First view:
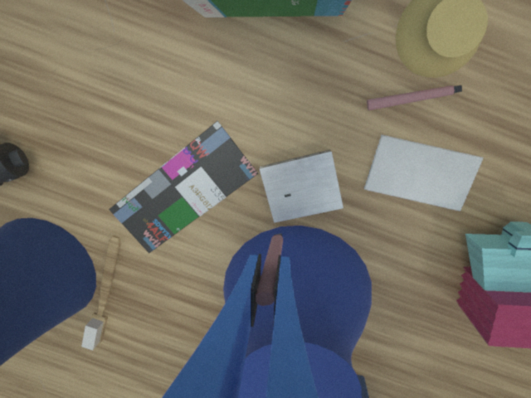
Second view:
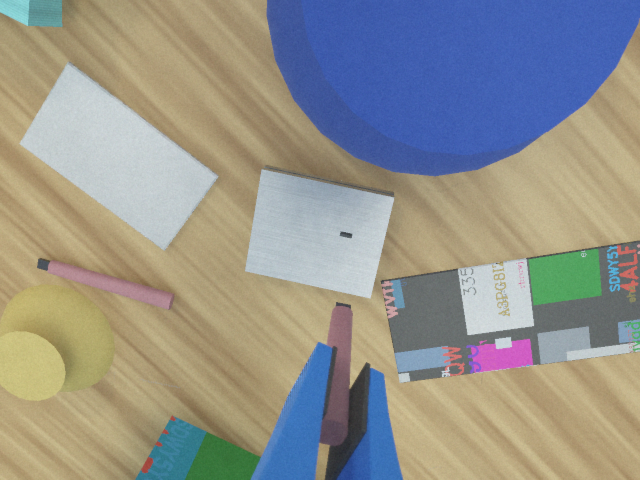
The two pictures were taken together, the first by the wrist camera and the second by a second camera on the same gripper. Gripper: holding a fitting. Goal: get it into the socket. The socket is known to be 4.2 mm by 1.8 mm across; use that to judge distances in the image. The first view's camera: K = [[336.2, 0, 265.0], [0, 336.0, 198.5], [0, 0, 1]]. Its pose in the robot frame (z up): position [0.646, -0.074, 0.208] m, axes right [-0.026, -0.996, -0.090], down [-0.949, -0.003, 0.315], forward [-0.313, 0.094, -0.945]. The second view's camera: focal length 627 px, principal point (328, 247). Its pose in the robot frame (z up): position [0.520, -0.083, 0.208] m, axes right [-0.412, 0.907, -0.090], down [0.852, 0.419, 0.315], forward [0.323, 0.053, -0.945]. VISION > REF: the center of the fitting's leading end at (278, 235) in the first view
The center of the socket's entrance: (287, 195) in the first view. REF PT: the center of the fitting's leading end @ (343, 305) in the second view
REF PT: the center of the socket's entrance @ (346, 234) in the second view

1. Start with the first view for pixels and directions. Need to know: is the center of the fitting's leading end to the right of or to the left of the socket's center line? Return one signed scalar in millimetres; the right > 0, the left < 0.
-2.7
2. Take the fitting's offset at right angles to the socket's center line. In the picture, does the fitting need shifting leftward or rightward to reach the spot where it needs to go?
It needs shifting rightward.
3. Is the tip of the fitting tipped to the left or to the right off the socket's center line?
Right
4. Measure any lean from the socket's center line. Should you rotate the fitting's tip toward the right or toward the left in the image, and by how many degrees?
Toward the left, 1.9°
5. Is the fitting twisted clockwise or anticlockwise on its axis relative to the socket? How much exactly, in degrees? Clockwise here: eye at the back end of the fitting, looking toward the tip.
Anticlockwise, 0.5°
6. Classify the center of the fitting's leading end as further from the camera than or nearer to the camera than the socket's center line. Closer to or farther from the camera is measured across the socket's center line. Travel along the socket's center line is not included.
Further
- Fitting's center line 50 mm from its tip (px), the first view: (264, 297)
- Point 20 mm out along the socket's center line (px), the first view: (286, 206)
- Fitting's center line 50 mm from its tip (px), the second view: (330, 429)
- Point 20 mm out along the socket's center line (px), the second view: (341, 254)
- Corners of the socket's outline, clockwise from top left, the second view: (340, 231), (352, 233), (351, 238), (339, 236)
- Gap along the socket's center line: 57.9 mm
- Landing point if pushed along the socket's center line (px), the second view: (354, 236)
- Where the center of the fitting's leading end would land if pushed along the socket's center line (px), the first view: (283, 196)
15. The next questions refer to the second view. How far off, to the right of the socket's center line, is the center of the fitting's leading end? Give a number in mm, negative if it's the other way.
2.9
